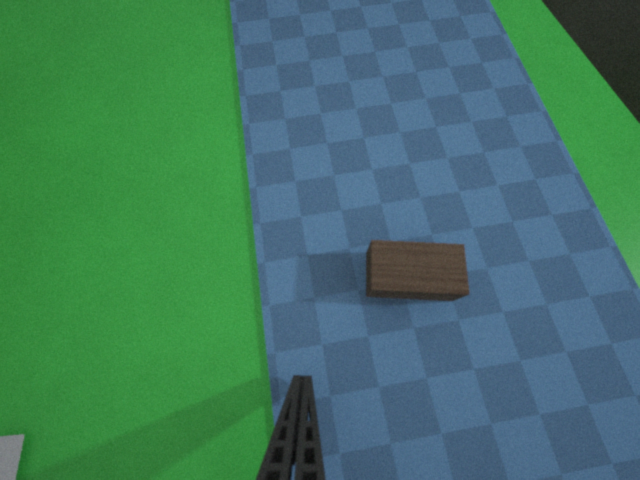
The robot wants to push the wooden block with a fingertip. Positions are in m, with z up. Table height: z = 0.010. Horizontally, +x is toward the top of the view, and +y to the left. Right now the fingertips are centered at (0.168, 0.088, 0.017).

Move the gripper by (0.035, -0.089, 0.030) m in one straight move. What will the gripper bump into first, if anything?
Nothing
